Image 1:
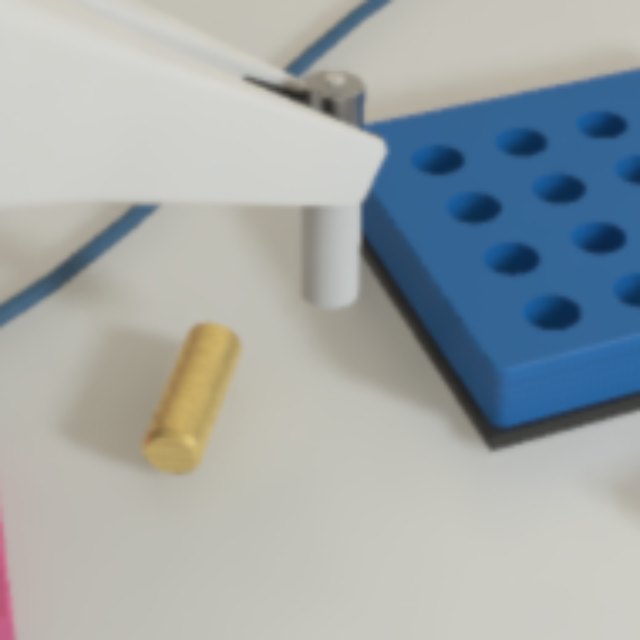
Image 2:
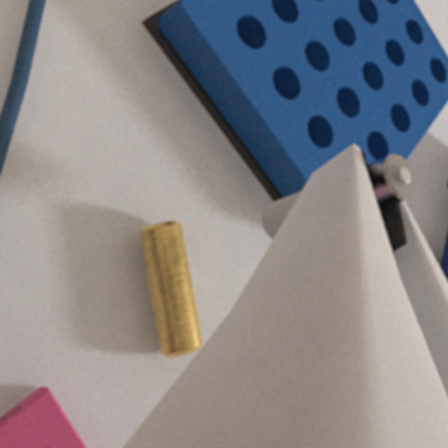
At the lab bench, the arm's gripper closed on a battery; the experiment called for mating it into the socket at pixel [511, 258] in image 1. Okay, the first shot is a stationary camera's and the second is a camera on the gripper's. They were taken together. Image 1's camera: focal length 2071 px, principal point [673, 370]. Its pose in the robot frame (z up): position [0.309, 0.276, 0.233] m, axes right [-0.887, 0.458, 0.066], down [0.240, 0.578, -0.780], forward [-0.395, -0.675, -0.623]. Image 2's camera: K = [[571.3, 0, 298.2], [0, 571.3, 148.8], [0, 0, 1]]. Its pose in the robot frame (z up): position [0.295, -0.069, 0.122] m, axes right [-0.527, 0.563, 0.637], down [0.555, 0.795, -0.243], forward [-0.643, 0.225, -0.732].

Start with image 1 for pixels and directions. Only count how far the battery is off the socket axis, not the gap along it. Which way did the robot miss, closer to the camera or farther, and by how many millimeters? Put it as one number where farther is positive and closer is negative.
-20.5 mm

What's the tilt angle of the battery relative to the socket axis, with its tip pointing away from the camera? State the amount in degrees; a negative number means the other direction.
-4

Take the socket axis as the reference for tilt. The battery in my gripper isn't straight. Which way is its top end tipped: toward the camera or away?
Away from the camera.

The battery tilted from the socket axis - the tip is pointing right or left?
left

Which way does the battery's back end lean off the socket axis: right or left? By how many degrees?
3° right

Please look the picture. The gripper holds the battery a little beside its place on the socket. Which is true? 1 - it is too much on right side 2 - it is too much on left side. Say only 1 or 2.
2
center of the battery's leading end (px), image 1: [329, 294]
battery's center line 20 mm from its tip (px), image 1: [331, 201]
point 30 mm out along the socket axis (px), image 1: [514, 129]
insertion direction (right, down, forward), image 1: [-0.07, 0.78, 0.62]
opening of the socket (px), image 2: [320, 131]
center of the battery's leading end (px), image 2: [275, 222]
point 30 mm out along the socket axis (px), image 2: [390, 103]
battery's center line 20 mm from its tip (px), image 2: [326, 203]
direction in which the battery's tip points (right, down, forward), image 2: [-0.65, 0.32, 0.69]
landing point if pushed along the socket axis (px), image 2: [261, 225]
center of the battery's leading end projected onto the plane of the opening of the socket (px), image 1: [330, 322]

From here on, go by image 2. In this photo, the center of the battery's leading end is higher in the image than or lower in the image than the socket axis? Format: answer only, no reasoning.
lower

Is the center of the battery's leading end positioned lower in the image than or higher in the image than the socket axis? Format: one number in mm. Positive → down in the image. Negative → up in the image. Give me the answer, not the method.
21.2
